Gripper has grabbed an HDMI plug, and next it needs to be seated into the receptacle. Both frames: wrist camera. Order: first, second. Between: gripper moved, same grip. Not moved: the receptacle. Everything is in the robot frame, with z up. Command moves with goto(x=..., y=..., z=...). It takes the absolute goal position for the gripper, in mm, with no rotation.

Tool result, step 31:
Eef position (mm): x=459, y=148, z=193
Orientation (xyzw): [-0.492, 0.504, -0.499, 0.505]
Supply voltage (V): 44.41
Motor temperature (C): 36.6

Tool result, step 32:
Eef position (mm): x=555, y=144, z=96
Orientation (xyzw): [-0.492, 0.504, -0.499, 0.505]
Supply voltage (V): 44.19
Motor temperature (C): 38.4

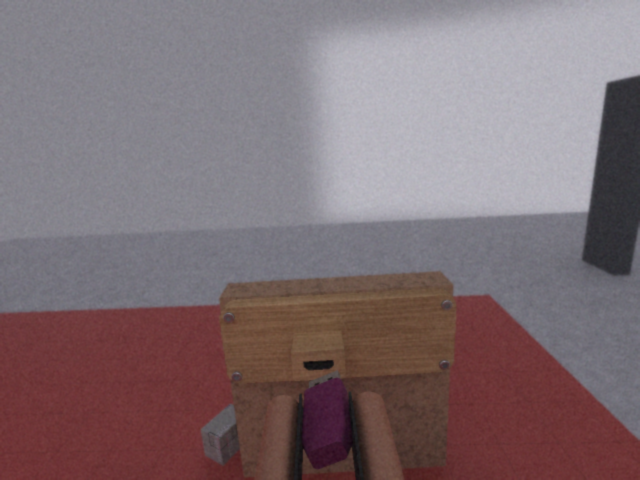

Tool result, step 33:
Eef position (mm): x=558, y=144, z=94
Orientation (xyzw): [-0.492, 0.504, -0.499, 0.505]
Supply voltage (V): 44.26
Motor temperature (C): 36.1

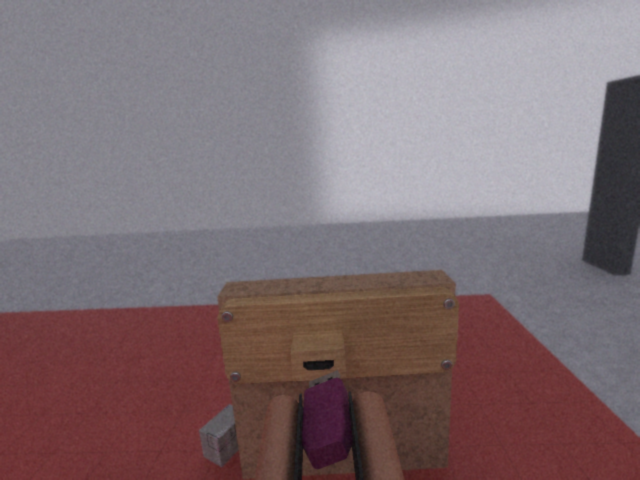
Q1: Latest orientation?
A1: [-0.492, 0.504, -0.499, 0.505]
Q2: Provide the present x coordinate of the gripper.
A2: 558
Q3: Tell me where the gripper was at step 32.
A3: x=555, y=144, z=96
